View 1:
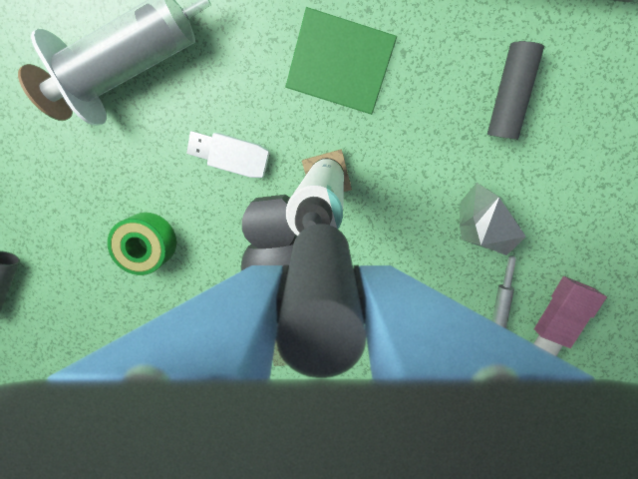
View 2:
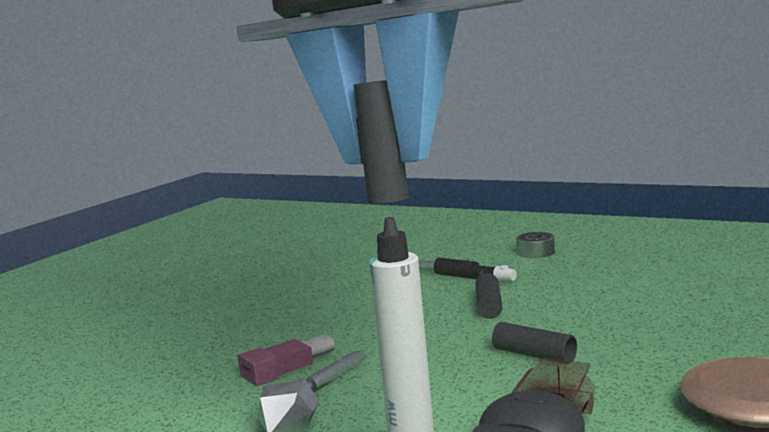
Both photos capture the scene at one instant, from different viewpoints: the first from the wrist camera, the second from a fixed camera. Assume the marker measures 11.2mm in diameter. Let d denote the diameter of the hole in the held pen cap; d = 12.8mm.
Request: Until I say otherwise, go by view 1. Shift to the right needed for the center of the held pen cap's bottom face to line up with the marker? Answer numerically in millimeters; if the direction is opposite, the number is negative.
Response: -4.3

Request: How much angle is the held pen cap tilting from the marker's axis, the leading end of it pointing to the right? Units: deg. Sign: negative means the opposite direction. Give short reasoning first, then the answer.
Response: Leading end at (321, 250)
30 mm back along its center line: (321, 305)
If it were straight, that would be at (312, 299)
The difference has a component of 10.1 px to the right
At about 5.23 px/mm, that's 10.1 / 5.23 = 1.9 mm
Its tail end leans asin(1.9 / 30) = 4° that way, so its leading end points to the left
=> -4

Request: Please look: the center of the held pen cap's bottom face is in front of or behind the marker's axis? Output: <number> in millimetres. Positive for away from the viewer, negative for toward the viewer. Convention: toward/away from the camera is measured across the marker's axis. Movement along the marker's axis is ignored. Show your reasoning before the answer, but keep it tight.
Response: View 1: leading end at (321, 250), marker at (310, 226)
View 2: leading end at (388, 200), marker at (389, 217)
Let g be the gap along the axis, d the offset away from view 1's camera, and s the offset to the right in view 1
s ≈ 4.3 mm
In view 1 it looks 5.1 mm out along the axis: 0.26 g + 0.96 d - 0.07 s = 5.1
In view 2 it looks 6.3 mm out along the axis: 0.97 g + 0.16 d + 0.18 s = 6.3
Solving: g = 5.0 mm, d = 4.3 mm
=> 4.3

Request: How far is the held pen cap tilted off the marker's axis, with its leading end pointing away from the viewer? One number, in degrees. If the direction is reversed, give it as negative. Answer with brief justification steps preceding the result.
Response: Leading end at (321, 250)
30 mm back along its center line: (321, 305)
If it were straight, that would be at (312, 299)
The difference has a component of 4.5 px away from the viewer
At about 4.79 px/mm, that's 4.5 / 4.79 = 0.9 mm
Its tail end leans asin(0.9 / 30) = 2° that way, so its leading end points toward the viewer
=> -2
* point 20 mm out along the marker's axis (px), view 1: (303, 249)
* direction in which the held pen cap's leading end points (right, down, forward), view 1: [0.00, -0.32, 0.95]
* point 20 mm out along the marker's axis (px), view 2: (383, 162)
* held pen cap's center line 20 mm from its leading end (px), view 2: (381, 144)
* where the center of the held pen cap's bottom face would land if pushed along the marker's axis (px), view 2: (389, 213)
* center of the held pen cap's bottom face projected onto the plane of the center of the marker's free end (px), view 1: (322, 244)

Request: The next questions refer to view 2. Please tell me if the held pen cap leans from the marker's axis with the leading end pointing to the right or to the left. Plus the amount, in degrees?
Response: 1° right
